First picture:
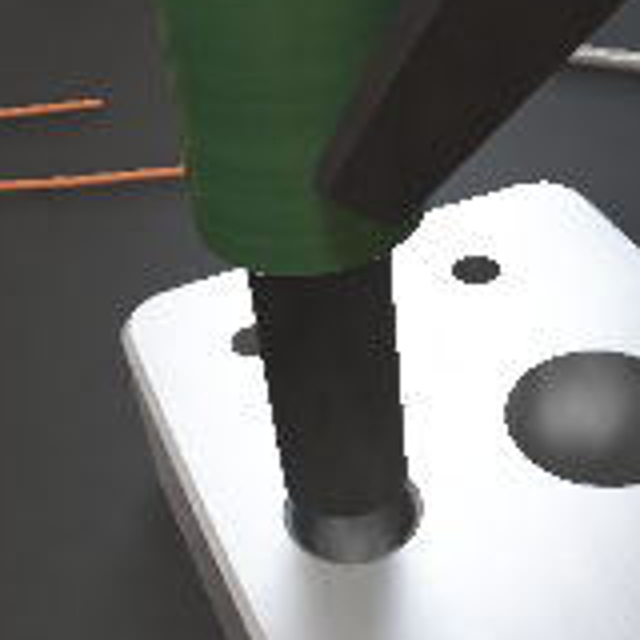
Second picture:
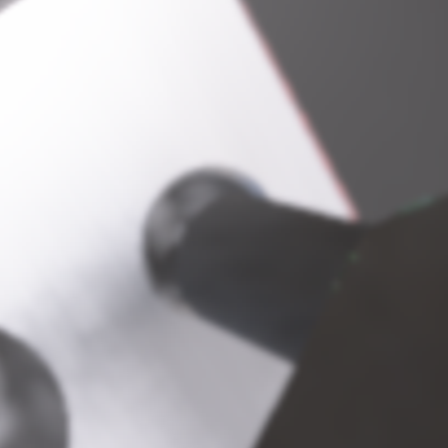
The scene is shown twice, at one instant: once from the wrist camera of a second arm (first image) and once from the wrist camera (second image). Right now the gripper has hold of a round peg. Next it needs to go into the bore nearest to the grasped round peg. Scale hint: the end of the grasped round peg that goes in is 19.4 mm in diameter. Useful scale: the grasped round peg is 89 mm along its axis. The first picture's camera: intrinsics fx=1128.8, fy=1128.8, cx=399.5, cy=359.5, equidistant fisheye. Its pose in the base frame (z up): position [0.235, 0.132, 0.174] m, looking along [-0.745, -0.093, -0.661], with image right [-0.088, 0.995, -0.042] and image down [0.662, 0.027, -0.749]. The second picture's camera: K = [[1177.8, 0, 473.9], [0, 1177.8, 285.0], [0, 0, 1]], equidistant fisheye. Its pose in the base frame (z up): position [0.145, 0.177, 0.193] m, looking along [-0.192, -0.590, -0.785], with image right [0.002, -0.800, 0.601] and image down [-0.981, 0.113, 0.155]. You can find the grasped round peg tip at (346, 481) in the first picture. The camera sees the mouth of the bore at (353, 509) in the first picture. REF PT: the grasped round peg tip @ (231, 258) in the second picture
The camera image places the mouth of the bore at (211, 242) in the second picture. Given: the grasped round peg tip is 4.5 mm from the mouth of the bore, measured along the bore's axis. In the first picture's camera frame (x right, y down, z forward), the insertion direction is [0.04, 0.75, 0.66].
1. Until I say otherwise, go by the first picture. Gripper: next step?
Swing the round peg's back end 2° toward the viewer, pivoting on its tip. Move the round peg 0.06 cm to the right and 0.19 cm toward the viewer. Then guide it straight in.
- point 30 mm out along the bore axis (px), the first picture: (337, 366)
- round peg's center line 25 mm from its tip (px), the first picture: (330, 357)
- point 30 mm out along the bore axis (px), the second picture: (313, 273)
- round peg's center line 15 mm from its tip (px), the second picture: (282, 277)
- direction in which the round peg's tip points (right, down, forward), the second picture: [-0.62, -0.18, 0.77]
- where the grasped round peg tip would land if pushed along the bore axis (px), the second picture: (218, 254)
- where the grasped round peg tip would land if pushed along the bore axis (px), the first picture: (348, 500)
